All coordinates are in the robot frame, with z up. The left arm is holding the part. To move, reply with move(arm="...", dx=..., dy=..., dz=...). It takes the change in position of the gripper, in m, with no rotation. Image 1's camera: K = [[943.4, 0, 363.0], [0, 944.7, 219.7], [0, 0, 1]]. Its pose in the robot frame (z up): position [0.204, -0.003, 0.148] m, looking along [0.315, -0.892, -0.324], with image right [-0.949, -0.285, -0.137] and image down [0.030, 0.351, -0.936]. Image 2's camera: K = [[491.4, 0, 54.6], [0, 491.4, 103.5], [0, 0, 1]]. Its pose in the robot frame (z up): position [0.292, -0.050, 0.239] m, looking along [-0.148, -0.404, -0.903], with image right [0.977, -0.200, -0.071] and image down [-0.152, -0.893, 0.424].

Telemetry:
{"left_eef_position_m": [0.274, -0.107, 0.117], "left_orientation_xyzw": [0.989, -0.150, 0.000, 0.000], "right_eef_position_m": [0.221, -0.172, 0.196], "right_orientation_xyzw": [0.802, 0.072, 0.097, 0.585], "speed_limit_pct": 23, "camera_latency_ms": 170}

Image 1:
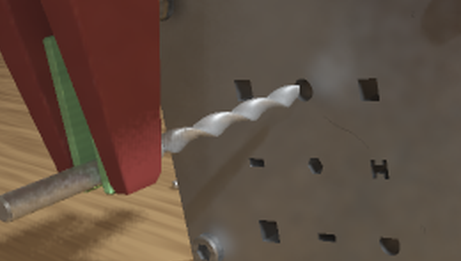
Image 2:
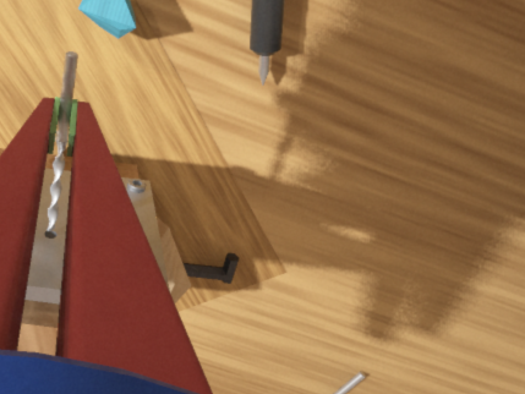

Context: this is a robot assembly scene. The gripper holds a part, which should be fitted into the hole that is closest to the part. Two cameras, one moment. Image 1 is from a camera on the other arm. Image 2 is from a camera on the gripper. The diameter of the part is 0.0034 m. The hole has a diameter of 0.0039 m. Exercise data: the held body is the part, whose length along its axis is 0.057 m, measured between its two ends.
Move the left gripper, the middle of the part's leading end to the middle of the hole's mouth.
move(arm="left", dx=-0.001, dy=-0.002, dz=0.000)

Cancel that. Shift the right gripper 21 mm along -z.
move(arm="right", dx=0.000, dy=0.000, dz=-0.021)
